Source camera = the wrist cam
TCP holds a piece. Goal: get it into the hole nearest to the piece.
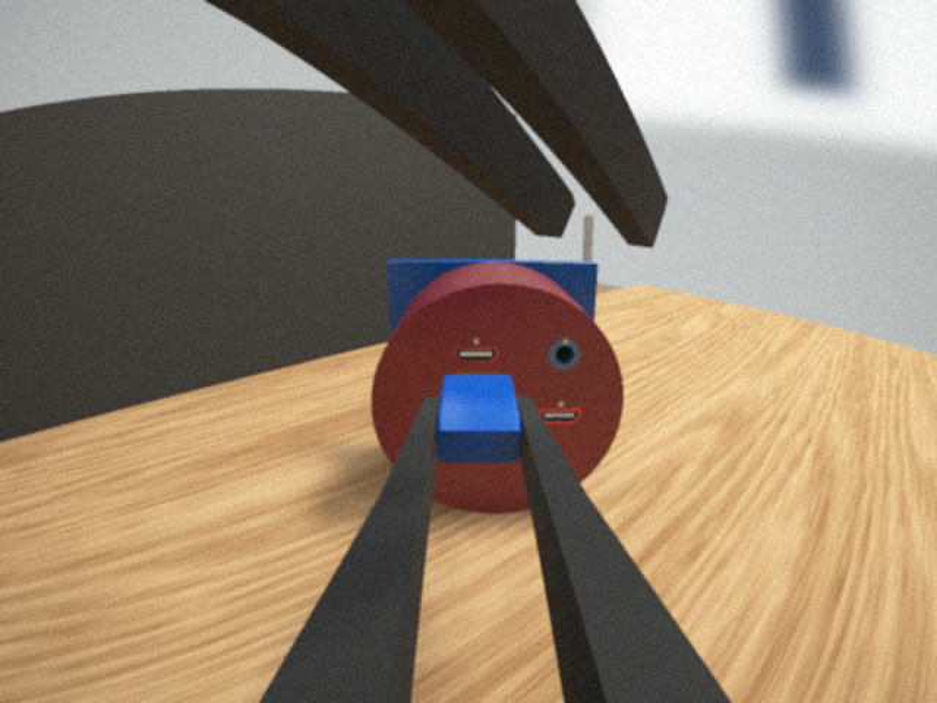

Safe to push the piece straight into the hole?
Yes. It's lined up and straight, so slide it straight in.

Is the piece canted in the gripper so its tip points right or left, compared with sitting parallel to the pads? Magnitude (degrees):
0 degrees

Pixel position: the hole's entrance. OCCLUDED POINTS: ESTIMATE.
x=476, y=354

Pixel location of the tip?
x=476, y=377

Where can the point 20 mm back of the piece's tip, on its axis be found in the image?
x=477, y=404

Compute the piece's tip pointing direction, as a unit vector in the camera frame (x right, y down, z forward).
[0.01, -0.32, 0.95]

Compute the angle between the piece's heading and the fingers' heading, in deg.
4

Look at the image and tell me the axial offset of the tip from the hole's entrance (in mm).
22

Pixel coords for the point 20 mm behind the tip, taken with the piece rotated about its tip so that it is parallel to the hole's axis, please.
x=478, y=404

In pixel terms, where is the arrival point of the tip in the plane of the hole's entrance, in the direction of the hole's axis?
x=475, y=354

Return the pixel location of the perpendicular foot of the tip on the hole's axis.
x=477, y=377

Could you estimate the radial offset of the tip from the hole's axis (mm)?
0
